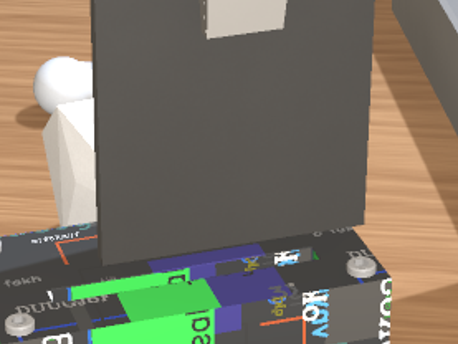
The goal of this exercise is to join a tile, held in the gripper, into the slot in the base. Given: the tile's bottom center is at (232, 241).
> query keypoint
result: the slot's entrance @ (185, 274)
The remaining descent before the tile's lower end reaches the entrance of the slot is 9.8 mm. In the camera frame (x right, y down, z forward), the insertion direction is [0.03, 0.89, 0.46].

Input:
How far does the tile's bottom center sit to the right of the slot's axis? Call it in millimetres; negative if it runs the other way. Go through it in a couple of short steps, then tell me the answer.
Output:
Bottom at (232, 241), slot at (185, 274)
Gap along the axis ≈ 9.8 mm
Pushed straight in, it lands at (232, 277)
Its miss has a component of 47.7 px right
Scale that way ≈ 4.23 px/mm
Offset = 47.7 / 4.23 = 11.3 mm
=> 11.3
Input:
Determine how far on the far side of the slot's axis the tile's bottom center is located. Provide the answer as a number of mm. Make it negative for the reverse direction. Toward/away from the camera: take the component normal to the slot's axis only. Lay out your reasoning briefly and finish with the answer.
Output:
Bottom at (232, 241), slot at (185, 274)
Gap along the axis ≈ 9.8 mm
Pushed straight in, it lands at (232, 277)
Its miss has a component of 3.9 px to the near side
Scale that way ≈ 2.18 px/mm
Offset = 3.9 / 2.18 = 1.8 mm
=> -1.8
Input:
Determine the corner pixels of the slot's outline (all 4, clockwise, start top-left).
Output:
(47, 290), (311, 246), (320, 258), (52, 302)
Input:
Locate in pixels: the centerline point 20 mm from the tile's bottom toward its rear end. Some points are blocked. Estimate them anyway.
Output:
(233, 165)
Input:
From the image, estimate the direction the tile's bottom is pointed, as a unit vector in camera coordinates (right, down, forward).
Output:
[0.02, 0.88, 0.47]
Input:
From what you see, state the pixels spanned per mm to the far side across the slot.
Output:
2.2
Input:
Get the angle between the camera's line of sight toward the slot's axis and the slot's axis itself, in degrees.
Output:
59
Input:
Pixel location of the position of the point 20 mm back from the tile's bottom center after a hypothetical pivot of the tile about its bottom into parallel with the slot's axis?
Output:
(232, 165)
